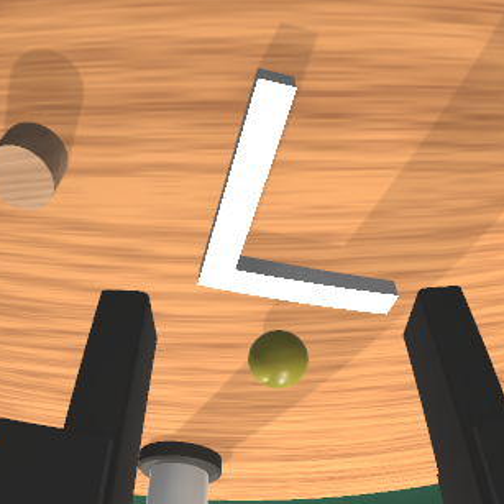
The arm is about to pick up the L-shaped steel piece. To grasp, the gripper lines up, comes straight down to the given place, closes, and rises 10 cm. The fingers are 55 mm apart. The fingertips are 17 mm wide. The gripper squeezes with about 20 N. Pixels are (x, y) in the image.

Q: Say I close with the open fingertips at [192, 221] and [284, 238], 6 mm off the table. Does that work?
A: Yes
